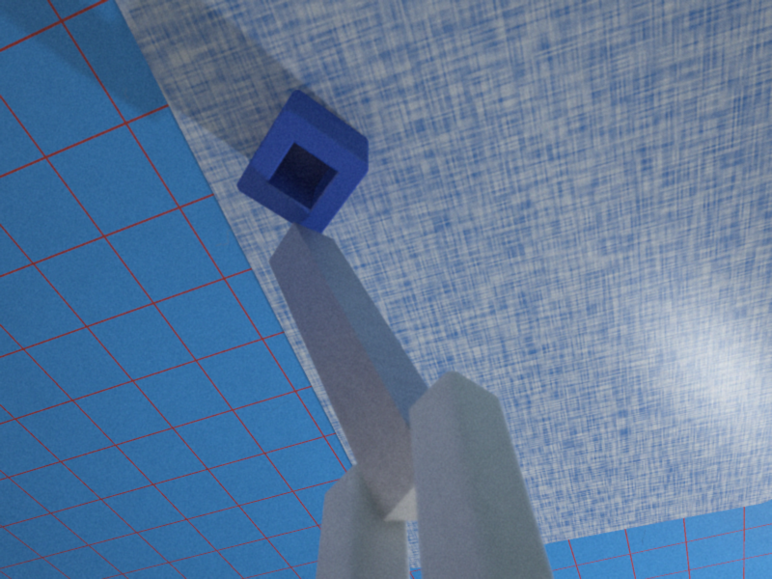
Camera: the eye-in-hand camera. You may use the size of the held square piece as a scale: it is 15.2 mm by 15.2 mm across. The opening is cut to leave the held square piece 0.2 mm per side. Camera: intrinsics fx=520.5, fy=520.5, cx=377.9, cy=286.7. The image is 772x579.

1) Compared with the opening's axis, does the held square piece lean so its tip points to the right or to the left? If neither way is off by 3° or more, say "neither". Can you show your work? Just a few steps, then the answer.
Tip at (301, 249)
50 mm back along its center line: (359, 358)
If it were straight, that would be at (277, 351)
The difference has a component of 82.4 px to the right
At about 4.18 px/mm, that's 82.4 / 4.18 = 19.7 mm
Its tail end leans asin(19.7 / 50) = 23° that way, so its tip points to the left
Final answer: Left

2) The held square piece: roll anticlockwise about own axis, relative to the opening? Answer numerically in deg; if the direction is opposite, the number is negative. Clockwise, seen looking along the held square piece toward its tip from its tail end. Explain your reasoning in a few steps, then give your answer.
Across its tip, its midline runs from (288, 268) to (313, 230)
Matched to the opening, that would run from (288, 268) to (313, 230)
So it's rolled about 0°
Final answer: 0

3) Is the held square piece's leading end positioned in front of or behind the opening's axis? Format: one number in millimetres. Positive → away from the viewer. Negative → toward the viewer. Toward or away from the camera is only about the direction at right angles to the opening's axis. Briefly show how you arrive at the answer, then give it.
Tip at (301, 249), opening at (302, 177)
Gap along the axis ≈ 8.6 mm
Pushed straight in, it lands at (304, 237)
Its miss has a component of 56.8 px away from the viewer
Scale that way ≈ 2.89 px/mm
Offset = 56.8 / 2.89 = 19.7 mm
Final answer: 19.7

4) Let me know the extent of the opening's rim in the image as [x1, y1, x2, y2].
[267, 142, 337, 210]

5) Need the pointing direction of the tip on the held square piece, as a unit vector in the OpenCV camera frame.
[-0.39, -0.59, 0.71]

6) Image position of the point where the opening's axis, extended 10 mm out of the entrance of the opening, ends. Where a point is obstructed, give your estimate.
(298, 190)
